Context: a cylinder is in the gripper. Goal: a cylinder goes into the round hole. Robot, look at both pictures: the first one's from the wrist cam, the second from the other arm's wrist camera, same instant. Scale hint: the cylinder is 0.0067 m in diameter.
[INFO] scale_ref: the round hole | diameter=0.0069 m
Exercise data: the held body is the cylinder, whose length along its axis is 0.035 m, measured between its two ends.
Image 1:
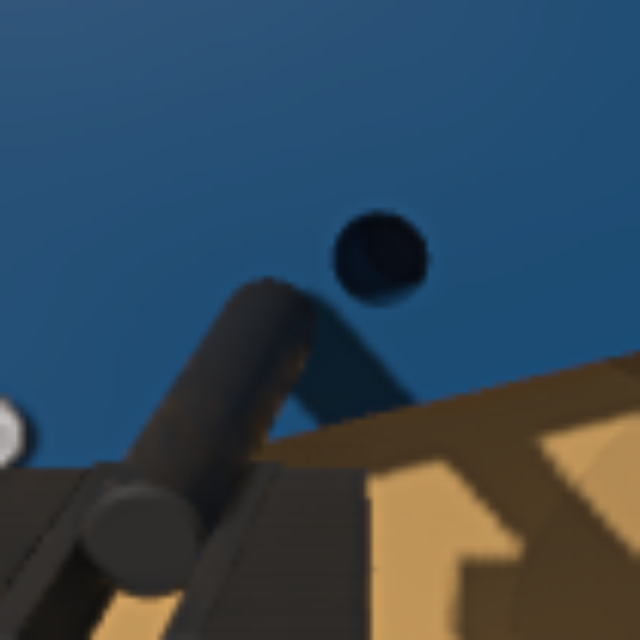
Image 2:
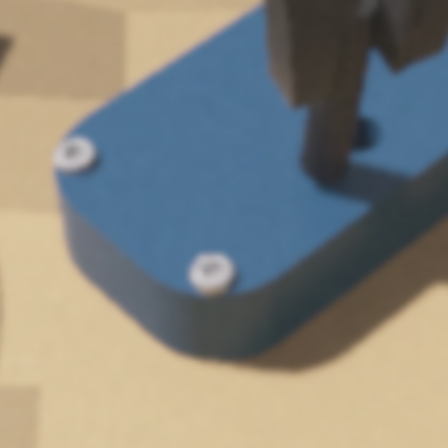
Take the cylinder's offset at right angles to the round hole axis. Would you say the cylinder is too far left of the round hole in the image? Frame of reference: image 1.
Yes
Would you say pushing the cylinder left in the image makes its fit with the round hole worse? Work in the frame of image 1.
Yes
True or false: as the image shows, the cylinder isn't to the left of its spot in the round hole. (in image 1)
False
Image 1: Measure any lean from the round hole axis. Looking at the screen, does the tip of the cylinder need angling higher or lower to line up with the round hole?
Lower
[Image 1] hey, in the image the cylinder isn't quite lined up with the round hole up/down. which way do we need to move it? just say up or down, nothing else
up
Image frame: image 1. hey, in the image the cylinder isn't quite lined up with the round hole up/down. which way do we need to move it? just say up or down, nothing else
up
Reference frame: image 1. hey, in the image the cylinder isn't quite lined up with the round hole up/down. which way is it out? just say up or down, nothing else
down
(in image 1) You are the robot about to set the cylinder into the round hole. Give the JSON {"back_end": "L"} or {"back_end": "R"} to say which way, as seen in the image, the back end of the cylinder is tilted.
{"back_end": "R"}
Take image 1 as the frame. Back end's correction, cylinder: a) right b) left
b
